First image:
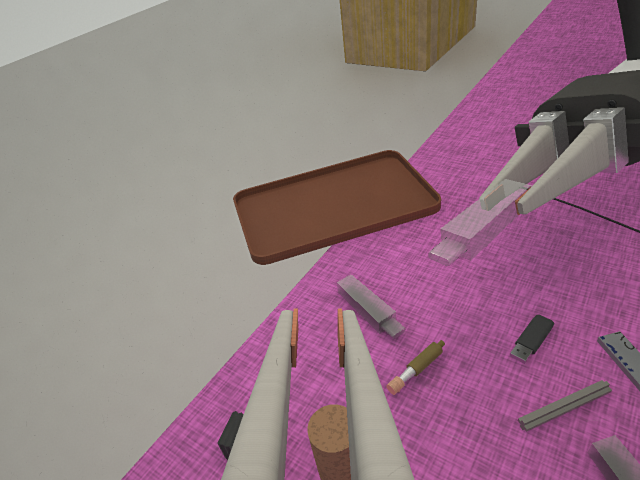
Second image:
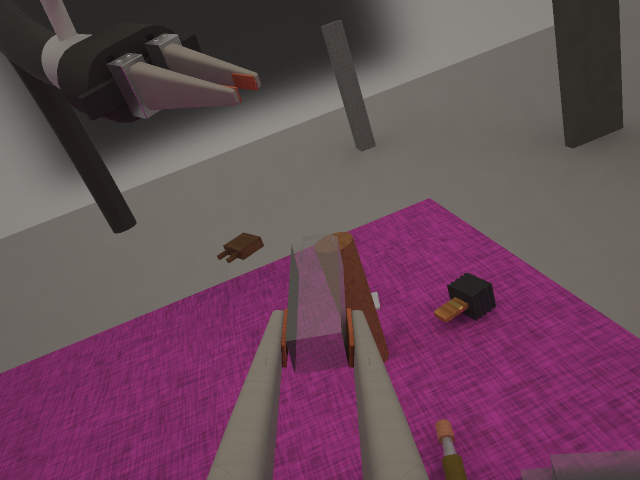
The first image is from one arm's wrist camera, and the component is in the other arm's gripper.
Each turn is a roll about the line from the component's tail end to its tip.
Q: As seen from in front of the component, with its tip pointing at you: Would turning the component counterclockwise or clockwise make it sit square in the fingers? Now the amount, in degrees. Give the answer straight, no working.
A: Counterclockwise, 11°

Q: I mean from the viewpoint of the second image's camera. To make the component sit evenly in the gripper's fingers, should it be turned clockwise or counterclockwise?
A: Clockwise

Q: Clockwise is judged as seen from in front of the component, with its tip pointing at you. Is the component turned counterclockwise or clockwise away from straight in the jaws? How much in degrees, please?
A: Clockwise, 11°

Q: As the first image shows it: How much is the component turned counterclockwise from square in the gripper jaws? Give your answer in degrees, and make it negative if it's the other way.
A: -11
